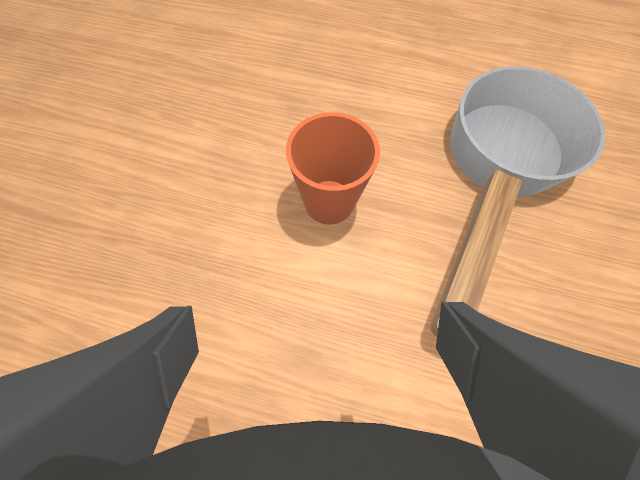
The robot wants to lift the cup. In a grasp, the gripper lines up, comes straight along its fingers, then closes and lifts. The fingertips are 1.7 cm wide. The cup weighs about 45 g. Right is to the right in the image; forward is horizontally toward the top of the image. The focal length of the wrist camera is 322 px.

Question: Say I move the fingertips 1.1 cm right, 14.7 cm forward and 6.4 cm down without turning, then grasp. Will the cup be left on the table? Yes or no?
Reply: Yes

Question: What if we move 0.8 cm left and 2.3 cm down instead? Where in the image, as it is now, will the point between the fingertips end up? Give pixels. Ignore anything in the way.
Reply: (295, 333)

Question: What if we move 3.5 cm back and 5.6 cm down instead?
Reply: (317, 425)
